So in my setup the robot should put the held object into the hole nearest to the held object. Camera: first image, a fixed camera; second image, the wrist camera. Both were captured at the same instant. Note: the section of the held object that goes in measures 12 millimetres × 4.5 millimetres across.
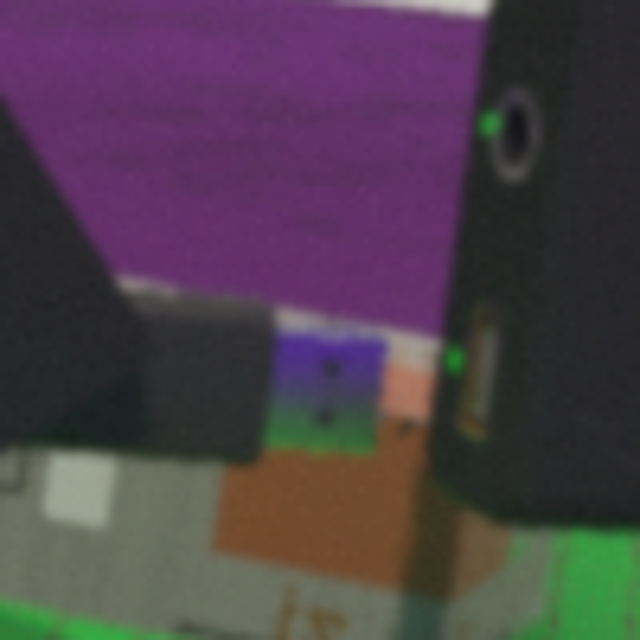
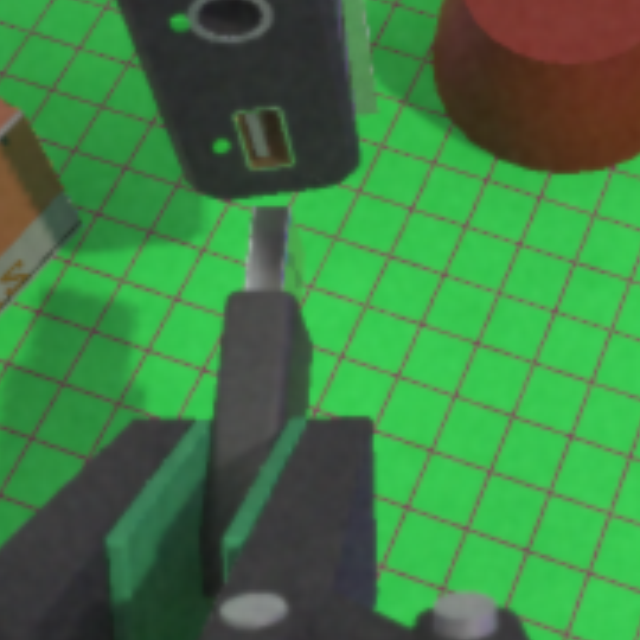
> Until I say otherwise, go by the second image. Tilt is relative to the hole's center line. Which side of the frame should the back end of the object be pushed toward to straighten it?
Right
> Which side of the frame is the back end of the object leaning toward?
Left
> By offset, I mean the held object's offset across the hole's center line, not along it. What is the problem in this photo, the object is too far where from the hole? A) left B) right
B
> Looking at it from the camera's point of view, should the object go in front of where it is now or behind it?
front
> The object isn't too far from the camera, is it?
Yes, it is.
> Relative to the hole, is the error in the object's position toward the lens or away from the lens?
Away from the lens
